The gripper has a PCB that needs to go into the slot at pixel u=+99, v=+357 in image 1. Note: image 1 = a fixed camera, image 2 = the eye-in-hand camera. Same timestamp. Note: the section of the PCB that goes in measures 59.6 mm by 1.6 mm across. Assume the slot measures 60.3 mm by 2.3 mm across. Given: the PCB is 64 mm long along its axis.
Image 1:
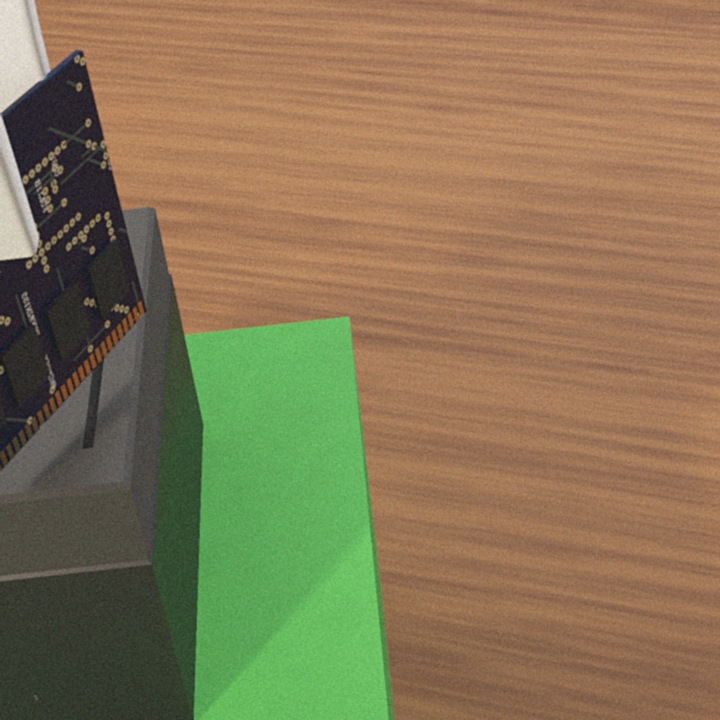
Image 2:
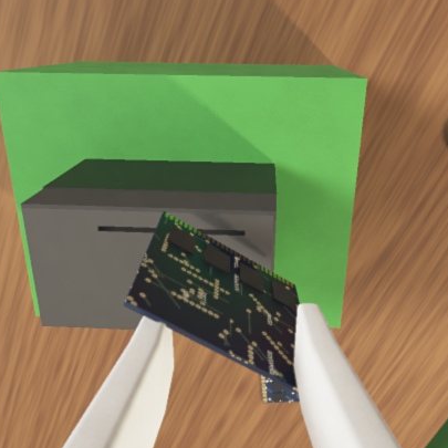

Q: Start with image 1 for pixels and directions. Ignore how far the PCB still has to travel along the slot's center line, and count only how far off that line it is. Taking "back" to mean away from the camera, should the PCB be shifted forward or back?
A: back

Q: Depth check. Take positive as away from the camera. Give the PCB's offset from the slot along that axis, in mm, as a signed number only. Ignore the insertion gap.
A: -23.4

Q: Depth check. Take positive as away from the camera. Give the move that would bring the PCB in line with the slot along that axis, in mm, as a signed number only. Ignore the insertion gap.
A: +23.4

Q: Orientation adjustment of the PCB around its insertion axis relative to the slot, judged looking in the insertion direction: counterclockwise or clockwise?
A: counterclockwise

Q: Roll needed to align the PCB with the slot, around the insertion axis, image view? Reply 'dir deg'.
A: ccw 31

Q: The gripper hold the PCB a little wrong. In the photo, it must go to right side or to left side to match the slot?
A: Right side

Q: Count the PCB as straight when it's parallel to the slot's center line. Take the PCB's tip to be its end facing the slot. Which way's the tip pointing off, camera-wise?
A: Away from the camera.

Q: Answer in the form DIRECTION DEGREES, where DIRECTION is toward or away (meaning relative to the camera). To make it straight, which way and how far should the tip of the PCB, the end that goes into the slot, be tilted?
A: toward 3

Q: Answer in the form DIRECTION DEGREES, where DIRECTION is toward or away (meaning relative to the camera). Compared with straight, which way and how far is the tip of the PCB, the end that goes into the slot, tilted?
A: away 3

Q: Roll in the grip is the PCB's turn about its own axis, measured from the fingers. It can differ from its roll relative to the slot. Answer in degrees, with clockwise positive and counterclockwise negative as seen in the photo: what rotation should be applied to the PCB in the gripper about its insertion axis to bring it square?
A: -31°

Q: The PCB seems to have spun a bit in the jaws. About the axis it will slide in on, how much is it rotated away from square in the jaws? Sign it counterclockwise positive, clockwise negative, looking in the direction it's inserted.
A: -31°
